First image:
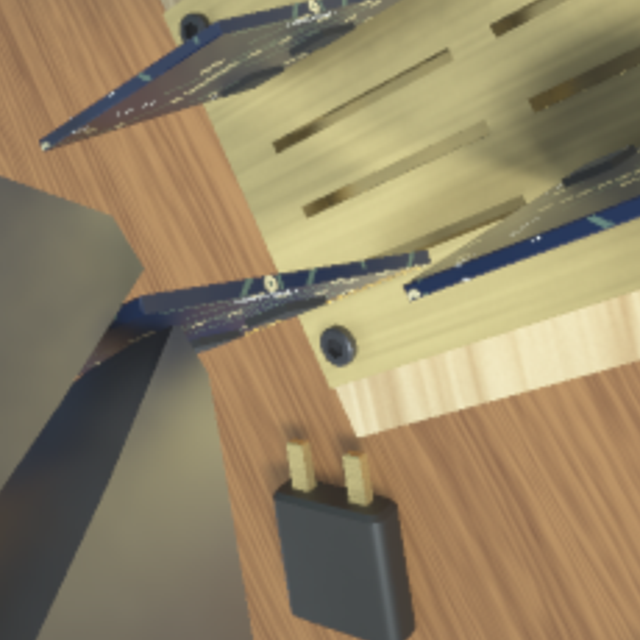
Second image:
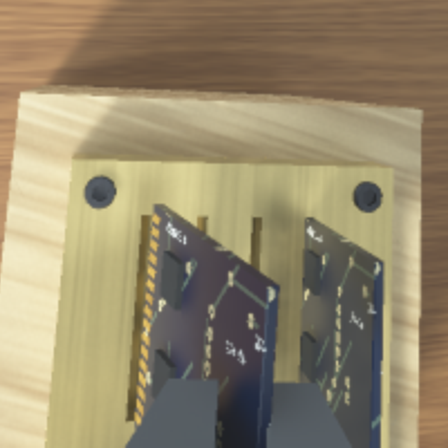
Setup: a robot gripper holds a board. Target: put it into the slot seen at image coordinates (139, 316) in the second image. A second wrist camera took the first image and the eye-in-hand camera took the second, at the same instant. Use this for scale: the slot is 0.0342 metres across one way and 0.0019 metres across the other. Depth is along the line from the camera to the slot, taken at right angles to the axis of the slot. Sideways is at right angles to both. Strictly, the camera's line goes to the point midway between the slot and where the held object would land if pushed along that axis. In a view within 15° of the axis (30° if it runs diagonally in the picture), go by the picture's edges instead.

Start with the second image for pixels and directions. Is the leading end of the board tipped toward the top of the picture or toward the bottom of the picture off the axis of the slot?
Up

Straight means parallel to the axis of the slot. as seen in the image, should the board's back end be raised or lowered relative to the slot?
it should be raised.

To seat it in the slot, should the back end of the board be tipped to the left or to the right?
left

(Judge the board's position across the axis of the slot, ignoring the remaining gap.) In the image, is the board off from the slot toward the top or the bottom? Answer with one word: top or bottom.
top

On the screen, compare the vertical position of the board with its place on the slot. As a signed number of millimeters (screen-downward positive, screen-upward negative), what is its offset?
-4.9 mm

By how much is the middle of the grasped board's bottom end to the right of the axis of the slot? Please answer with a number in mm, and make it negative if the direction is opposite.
0.2
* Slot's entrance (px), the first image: (423,243)
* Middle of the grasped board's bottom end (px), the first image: (323,298)
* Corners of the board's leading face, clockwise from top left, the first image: (228,329), (428,249), (433,263), (231,341)
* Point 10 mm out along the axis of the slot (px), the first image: (384,266)
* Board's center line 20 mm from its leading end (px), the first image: (213,320)
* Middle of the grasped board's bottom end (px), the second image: (148,313)
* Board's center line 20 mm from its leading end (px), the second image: (189,359)
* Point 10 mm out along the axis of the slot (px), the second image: (143,332)
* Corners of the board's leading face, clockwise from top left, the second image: (153,203), (162,203), (143,426), (133,427)
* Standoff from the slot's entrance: 17.7 mm
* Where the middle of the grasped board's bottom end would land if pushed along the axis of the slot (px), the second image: (141,286)
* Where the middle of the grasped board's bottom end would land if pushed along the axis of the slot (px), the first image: (396,254)
